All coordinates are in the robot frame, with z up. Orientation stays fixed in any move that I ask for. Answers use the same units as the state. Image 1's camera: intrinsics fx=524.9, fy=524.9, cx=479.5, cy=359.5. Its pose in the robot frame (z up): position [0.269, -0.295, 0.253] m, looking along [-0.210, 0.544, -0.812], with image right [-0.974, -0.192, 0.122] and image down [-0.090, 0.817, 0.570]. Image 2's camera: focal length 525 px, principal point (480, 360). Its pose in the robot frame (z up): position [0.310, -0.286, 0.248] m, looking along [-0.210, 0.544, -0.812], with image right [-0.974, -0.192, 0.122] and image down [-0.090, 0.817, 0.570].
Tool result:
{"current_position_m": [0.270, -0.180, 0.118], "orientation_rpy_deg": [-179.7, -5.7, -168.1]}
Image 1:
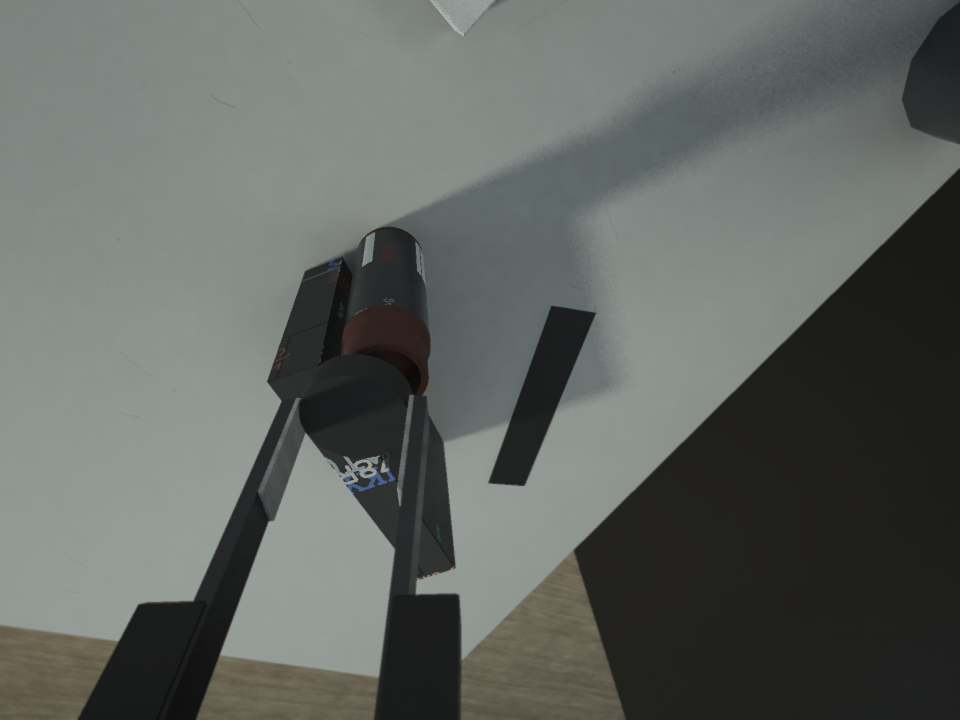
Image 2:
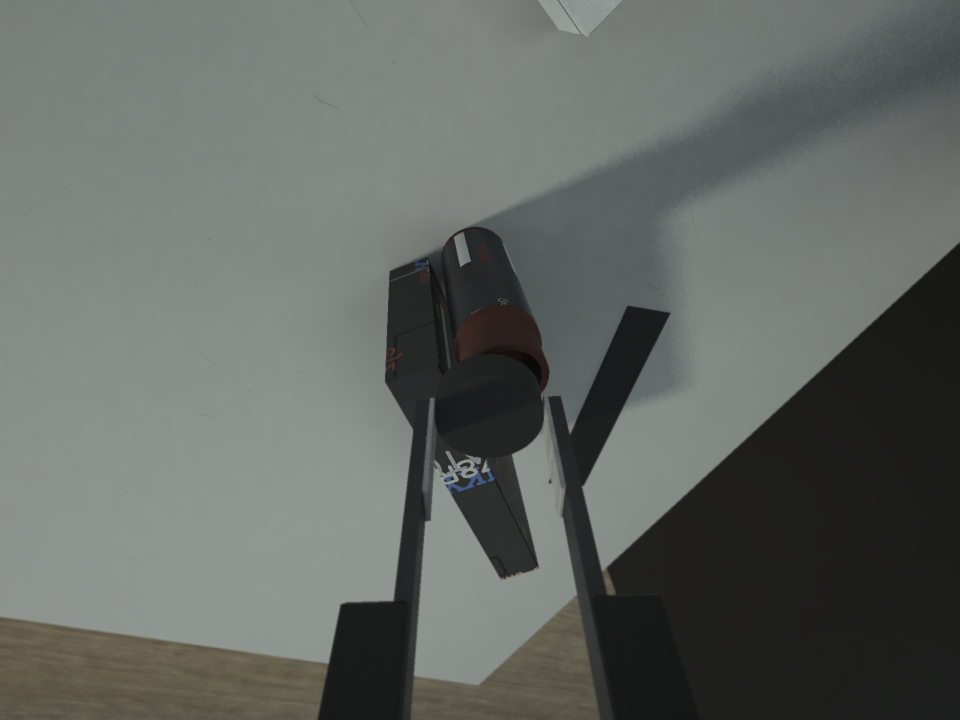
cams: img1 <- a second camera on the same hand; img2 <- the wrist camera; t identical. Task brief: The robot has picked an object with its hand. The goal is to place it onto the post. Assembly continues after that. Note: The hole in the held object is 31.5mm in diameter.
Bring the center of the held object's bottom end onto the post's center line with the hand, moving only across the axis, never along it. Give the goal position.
[0.262, -0.181, 0.118]
